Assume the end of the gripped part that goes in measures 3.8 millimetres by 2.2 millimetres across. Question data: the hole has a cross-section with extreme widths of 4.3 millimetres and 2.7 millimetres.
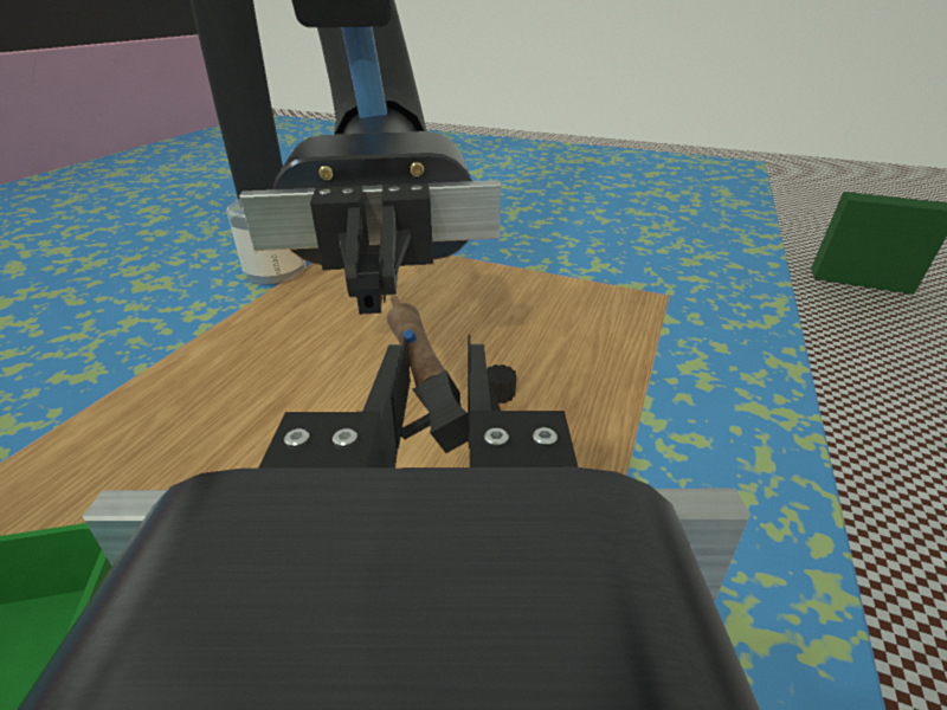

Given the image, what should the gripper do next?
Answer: Swing the gripped part's tail end 15° left and 5° to the near side, pivoting on its tip. Twist it 22° clockwise, as seen from its tail end. Move the gripped part 0.74 cm left and 0.12 cm to the far side. Then push it straight in.
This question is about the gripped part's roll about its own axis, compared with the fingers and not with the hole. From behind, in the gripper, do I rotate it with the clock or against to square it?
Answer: with
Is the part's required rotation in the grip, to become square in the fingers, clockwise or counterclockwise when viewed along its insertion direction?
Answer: Clockwise
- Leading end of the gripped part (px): [395, 300]
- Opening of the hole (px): [368, 301]
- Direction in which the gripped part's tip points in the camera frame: [-0.35, -0.64, 0.69]
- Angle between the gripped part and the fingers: 23°
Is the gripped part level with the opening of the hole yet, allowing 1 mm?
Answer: Yes
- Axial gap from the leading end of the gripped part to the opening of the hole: 0.06 cm
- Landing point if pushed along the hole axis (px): [395, 299]
